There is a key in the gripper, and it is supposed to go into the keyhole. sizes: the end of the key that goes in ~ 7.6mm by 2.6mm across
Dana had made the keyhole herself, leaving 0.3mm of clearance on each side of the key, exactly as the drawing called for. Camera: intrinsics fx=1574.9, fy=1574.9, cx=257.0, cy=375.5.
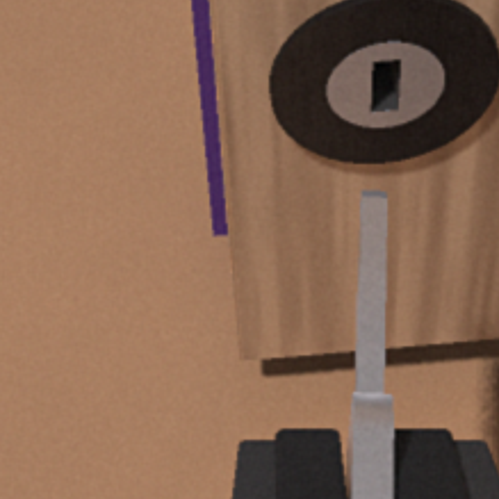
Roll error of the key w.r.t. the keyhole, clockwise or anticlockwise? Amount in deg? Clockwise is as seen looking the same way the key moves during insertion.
2 deg clockwise
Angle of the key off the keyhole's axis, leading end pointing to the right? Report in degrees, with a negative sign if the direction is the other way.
8
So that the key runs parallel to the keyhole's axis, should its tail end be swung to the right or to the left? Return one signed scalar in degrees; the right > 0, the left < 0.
8
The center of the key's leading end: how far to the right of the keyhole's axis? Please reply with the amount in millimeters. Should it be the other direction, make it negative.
-3.4
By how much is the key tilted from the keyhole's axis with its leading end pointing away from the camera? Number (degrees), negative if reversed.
-1
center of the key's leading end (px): (373, 197)
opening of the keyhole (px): (385, 86)
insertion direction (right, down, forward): [-0.08, -0.83, 0.56]
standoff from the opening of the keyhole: 16.7 mm
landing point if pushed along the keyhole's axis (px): (355, 85)
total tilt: 8 deg
